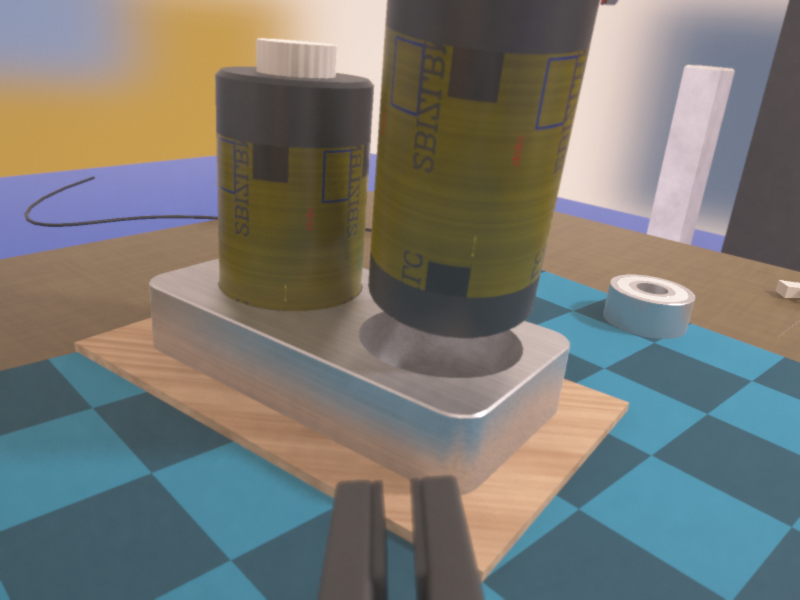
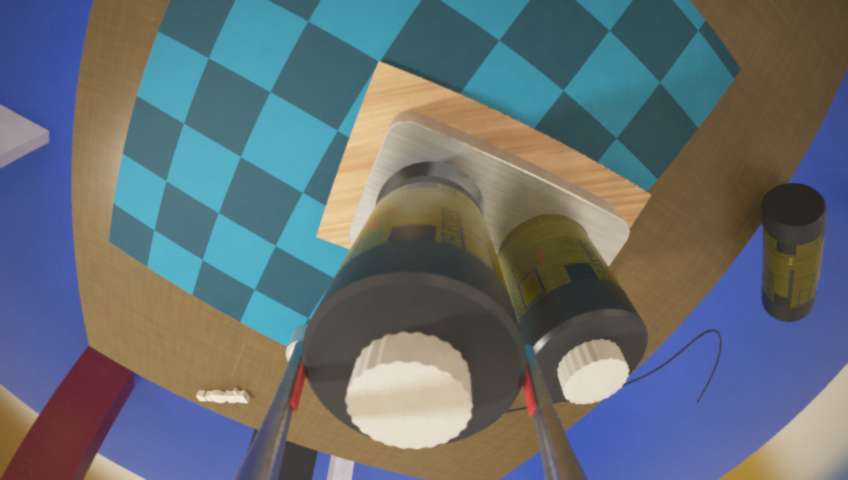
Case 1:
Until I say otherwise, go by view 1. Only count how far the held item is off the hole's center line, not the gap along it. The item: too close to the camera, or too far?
Too far
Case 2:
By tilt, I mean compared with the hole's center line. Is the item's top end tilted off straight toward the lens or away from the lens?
Toward the lens, 9.4 degrees.
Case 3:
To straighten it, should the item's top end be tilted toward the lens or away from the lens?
Away from the lens, 9.4 degrees.
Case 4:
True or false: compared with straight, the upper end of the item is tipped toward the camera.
True
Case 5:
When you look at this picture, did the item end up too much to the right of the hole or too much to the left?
right
